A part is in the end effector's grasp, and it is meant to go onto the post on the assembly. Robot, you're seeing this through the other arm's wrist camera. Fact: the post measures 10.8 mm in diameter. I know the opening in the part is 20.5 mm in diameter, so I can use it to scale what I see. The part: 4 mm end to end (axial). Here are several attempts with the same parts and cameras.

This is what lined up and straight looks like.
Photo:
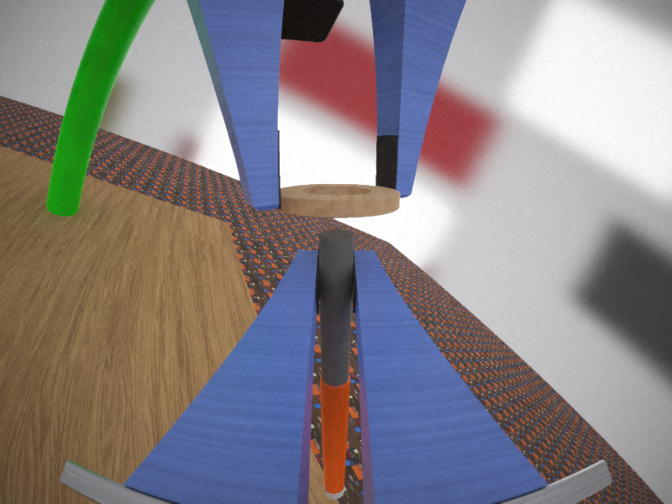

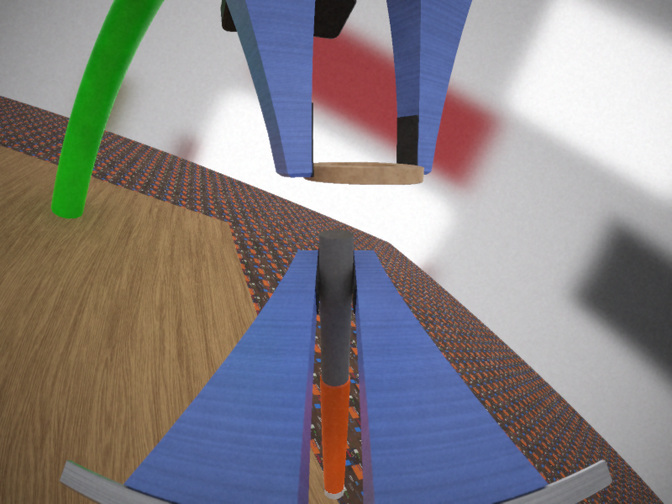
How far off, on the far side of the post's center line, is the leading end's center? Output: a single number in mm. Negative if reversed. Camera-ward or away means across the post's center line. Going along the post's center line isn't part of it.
6
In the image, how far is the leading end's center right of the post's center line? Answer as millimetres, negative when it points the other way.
8
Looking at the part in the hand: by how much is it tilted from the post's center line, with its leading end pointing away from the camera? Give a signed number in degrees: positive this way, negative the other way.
0
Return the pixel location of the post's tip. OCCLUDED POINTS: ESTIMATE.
(336, 233)

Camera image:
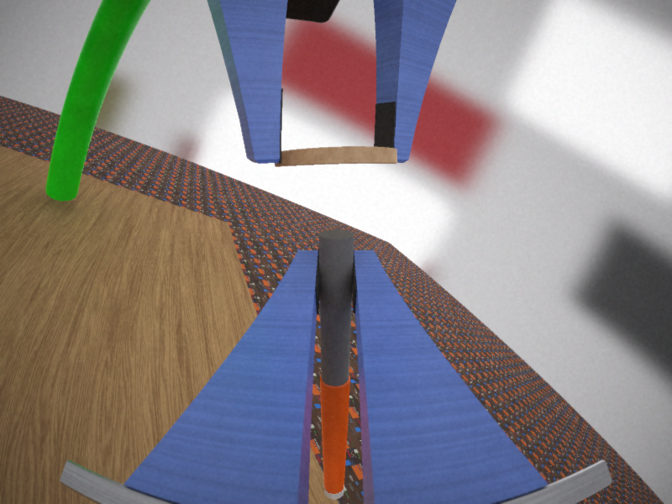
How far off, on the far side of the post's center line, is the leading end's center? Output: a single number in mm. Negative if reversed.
5
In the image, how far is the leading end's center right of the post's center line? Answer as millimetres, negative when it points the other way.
0
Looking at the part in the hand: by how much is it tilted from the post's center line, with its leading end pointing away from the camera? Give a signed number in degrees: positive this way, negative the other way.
-3
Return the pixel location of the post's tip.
(336, 233)

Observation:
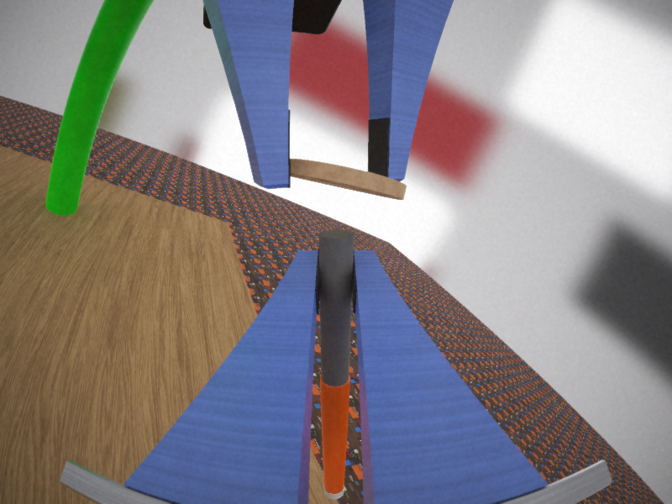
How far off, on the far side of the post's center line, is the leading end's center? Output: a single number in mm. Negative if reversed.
1
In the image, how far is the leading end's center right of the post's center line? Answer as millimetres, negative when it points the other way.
2
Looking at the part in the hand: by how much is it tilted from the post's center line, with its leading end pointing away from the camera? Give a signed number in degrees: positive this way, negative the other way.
-8
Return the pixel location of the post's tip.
(336, 233)

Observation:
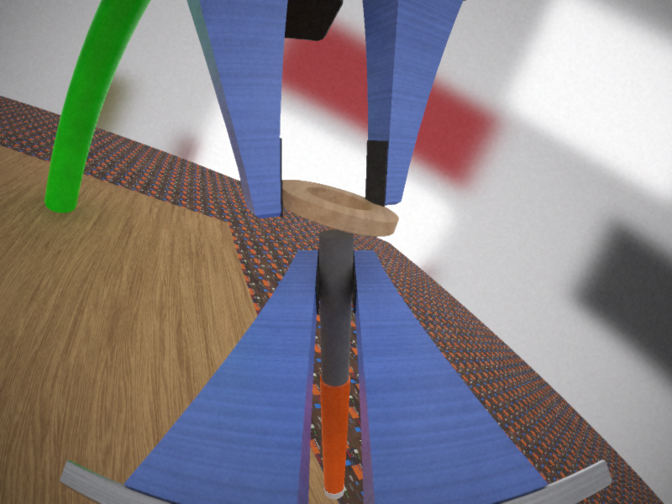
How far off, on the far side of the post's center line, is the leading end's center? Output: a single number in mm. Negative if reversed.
0
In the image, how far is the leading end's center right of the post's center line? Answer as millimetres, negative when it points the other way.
0
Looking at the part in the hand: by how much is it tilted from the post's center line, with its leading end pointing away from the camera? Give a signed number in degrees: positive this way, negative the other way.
2
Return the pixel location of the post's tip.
(336, 233)

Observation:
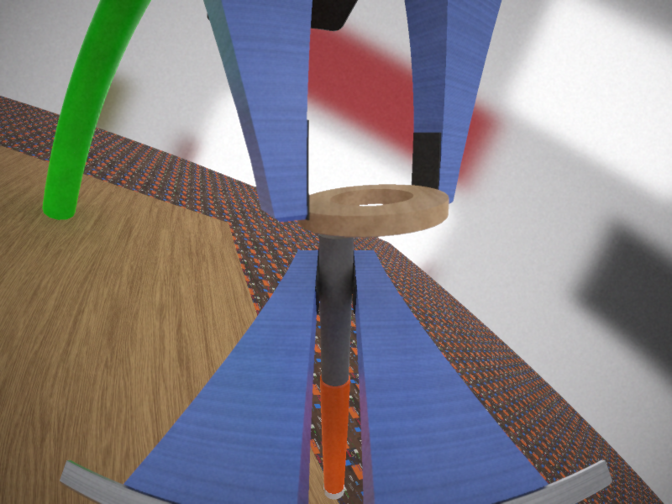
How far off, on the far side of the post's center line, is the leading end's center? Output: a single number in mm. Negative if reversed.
-15
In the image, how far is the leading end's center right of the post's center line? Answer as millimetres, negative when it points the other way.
10
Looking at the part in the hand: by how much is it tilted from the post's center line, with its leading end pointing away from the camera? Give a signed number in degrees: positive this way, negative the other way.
2
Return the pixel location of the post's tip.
(336, 233)

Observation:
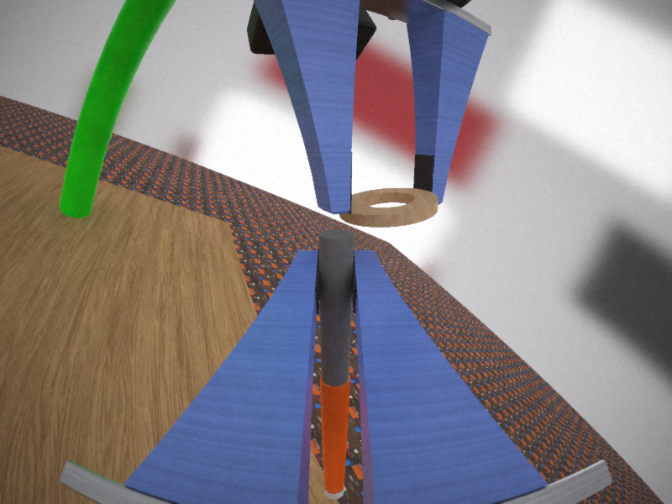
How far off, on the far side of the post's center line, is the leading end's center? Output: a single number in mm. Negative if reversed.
23
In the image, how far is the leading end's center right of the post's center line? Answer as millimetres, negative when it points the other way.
17
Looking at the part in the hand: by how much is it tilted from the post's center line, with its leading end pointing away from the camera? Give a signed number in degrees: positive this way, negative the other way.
6
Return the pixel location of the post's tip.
(336, 233)

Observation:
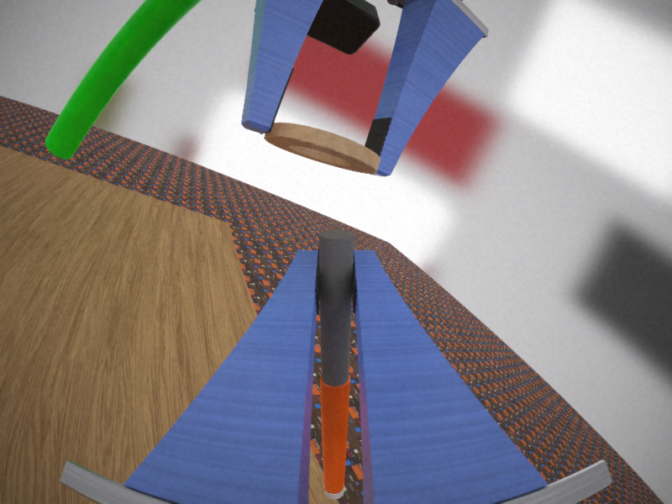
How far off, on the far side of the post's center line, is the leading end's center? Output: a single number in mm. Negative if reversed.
8
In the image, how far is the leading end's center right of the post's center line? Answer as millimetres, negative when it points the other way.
-5
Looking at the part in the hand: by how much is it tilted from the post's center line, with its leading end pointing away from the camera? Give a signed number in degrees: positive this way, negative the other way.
-9
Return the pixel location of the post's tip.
(336, 233)
